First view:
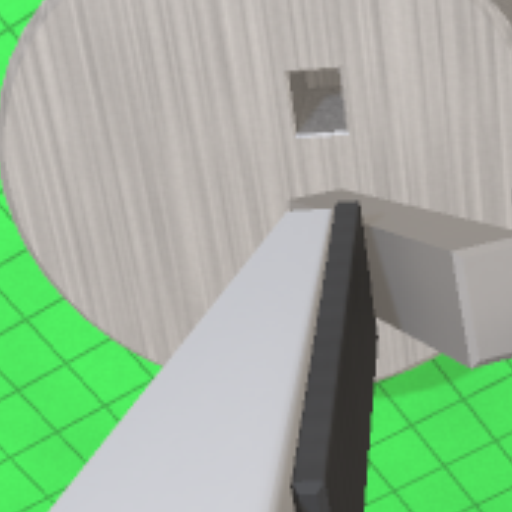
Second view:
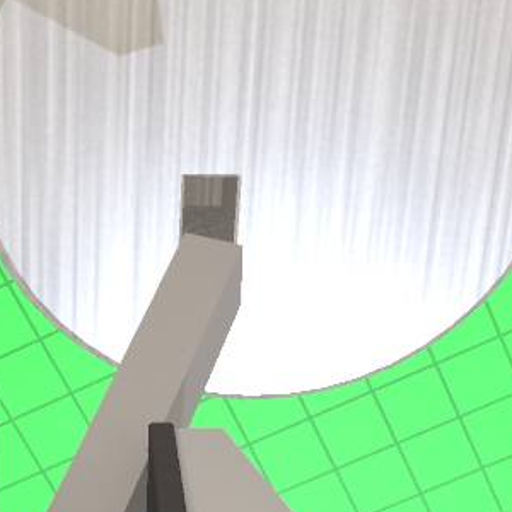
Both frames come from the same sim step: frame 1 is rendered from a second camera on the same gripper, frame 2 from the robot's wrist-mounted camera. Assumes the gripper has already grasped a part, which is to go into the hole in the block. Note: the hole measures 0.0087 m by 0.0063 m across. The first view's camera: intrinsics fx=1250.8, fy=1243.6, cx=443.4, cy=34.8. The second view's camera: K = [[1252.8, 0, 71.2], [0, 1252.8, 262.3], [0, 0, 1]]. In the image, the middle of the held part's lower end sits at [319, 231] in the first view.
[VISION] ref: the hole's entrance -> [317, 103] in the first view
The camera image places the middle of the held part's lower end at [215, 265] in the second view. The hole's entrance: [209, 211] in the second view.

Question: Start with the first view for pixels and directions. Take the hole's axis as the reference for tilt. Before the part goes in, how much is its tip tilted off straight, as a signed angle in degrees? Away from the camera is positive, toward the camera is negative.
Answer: +29°
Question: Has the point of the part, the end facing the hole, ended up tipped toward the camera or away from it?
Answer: Away from it
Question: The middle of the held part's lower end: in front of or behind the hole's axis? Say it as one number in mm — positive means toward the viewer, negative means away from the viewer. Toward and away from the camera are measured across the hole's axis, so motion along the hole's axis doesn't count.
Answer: -2.7
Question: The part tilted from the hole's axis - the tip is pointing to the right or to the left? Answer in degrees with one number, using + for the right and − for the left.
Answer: -15
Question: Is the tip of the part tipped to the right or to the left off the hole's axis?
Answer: Left
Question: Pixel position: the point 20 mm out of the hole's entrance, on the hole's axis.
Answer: [300, 182]
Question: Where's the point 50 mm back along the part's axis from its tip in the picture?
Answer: [501, 300]
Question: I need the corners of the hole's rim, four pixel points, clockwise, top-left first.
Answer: [287, 73], [338, 69], [346, 132], [296, 135]
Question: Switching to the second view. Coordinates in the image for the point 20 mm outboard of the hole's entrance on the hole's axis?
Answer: [229, 277]
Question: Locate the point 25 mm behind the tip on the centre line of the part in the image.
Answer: [126, 457]
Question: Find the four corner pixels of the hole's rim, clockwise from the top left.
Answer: [184, 177], [238, 177], [233, 245], [181, 245]
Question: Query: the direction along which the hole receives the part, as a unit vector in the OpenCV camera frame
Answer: [0.00, -0.38, 0.92]
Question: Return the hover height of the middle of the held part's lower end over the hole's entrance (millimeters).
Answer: 25.0 mm
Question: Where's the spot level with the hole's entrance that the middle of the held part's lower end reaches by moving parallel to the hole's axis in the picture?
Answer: [192, 184]
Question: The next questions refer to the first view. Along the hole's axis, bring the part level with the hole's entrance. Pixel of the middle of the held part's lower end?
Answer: [337, 126]
